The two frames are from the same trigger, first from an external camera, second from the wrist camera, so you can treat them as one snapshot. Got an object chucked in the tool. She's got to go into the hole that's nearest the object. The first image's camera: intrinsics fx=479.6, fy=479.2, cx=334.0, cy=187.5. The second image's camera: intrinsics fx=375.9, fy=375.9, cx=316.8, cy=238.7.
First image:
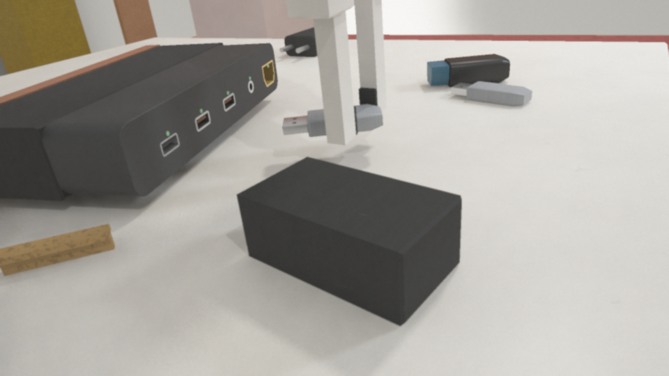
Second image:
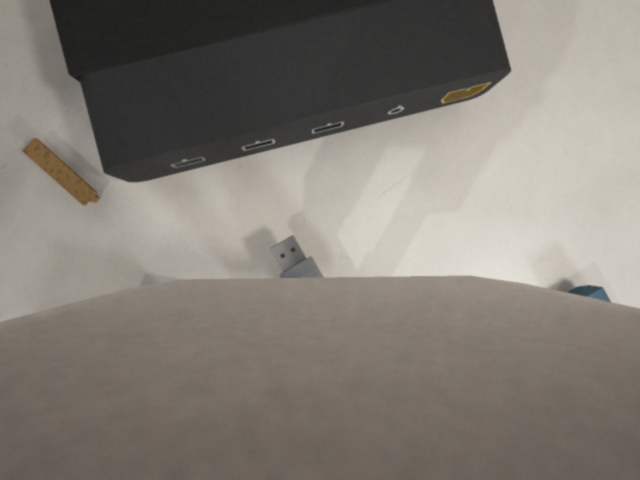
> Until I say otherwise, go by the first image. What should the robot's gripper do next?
Swing the object's tail end 6 degrees down in the image and 14 degrees towards the camera, pivoting on its tip. Roll it 3 degrees clockwise, as seen from its tail end. Shift the object 3 mm up in the image. Then slide it straight in.

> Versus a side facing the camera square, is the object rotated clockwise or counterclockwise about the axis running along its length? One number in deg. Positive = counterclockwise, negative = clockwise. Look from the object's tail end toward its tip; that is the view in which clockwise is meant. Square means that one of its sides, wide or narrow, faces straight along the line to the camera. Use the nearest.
+21
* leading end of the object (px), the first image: (283, 126)
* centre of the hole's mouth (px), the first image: (203, 120)
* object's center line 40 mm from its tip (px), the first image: (365, 117)
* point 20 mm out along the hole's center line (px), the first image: (239, 120)
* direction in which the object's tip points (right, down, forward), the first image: [-0.99, 0.10, 0.03]
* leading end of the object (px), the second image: (281, 241)
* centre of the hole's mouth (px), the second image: (258, 144)
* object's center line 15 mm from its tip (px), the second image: (298, 270)
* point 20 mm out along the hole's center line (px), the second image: (270, 189)
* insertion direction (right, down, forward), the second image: [-0.25, -0.97, 0.00]
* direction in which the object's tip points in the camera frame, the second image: [-0.50, -0.87, 0.01]
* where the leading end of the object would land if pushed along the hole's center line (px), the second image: (257, 147)
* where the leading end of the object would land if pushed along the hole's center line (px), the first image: (203, 126)

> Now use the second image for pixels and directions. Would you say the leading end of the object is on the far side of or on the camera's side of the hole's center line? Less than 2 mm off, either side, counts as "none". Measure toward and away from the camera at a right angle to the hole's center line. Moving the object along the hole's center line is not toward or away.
far side
